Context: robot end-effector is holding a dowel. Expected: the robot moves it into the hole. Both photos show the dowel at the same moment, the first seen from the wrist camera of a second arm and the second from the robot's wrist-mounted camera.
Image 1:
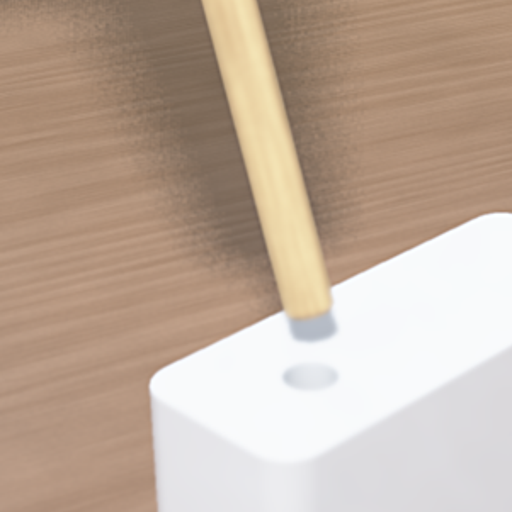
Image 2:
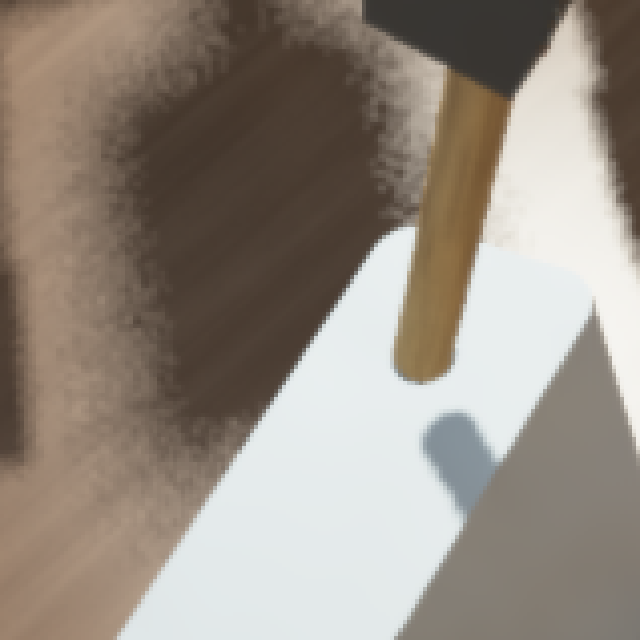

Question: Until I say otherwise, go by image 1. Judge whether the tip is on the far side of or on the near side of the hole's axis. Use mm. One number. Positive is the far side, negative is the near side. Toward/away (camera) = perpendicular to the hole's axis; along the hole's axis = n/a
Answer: 4

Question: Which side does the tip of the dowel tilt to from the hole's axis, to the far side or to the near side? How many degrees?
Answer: Near side, 16.7 degrees

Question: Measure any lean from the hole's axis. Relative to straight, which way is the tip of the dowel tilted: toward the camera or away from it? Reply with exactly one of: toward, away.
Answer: toward

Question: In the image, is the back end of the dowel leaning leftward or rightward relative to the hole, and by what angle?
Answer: Leftward, 13.5°

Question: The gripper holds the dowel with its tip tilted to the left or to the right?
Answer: The tip is tilted to the right.
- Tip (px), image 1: x=311, y=314
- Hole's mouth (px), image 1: x=310, y=376
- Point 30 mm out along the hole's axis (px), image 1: x=306, y=84
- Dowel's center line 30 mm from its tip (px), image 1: x=230, y=6
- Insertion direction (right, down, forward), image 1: [-0.05, 0.88, 0.47]
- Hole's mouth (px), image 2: x=423, y=356
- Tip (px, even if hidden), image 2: x=421, y=357
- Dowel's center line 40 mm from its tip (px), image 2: x=475, y=108
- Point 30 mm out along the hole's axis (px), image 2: x=334, y=122
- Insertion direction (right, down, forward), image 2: [0.33, 0.66, 0.68]
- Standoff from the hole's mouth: 5 mm
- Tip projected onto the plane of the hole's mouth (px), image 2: x=434, y=391
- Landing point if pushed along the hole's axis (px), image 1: x=312, y=356

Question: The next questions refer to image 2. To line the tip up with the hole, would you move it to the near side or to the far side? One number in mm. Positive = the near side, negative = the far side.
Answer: -4

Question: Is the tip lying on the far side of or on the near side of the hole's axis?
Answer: Near side
